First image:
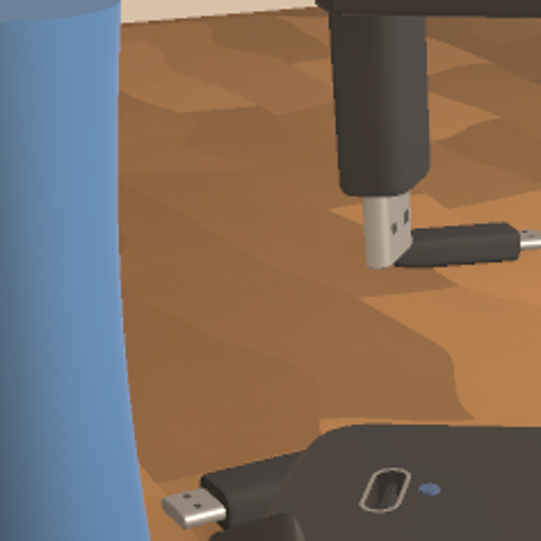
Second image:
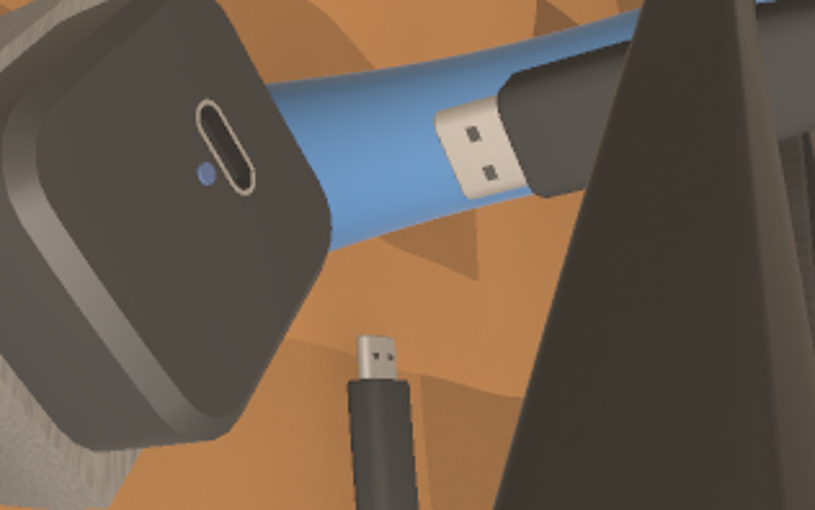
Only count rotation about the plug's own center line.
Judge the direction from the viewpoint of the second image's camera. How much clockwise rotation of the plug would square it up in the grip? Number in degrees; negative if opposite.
-23.7

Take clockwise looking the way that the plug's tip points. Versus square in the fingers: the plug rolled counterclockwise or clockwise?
Clockwise

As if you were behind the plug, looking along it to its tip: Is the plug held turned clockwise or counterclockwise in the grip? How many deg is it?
23.7 degrees clockwise

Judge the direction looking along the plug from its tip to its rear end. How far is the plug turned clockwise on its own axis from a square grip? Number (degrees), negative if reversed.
-23.7
